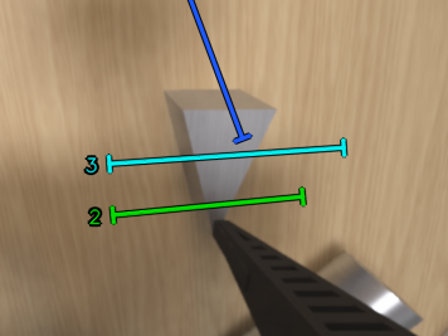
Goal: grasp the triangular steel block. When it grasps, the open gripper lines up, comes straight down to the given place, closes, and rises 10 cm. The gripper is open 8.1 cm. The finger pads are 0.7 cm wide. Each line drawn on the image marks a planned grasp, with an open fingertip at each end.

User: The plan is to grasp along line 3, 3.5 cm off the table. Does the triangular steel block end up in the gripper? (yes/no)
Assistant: no
